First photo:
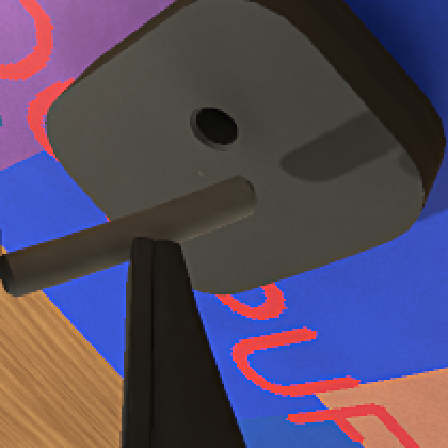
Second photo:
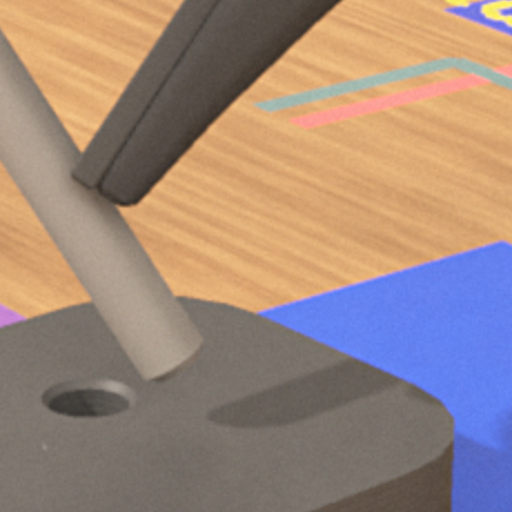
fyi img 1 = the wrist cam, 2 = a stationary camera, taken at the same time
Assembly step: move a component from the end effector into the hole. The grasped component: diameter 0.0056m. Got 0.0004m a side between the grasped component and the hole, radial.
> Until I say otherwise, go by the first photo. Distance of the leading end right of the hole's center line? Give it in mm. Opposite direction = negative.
8.9
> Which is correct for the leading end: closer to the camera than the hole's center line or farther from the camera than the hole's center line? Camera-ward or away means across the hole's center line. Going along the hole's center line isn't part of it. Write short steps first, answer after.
The first photo: leading end at [249, 193], hole at [214, 129]
The second photo: leading end at [178, 367], hole at [89, 397]
Let g be the gap along the axis, d the offset away from the first photo's camera, and s the offset to the right in the first photo
s ≈ 8.9 mm
In the first photo it looks 4.2 mm out along the axis: 0.75 g + 0.66 d - 0.03 s = 4.2
In the second photo it looks 2.3 mm out along the axis: 0.91 g - 0.35 d - 0.21 s = 2.3
Solving: g = 5.0 mm, d = 1.1 mm
=> farther
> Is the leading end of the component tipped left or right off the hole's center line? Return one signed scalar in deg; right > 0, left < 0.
32
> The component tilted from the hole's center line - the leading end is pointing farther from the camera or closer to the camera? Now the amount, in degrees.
12° closer
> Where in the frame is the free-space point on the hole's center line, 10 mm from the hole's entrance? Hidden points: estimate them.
[178, 175]
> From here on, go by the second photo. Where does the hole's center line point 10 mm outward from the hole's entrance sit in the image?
[89, 283]
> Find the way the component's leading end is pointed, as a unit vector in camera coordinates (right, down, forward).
[0.51, 0.83, 0.21]
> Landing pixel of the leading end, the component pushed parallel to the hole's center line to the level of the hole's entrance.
[178, 425]
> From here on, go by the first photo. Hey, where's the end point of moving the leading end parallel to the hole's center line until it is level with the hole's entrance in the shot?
[265, 169]
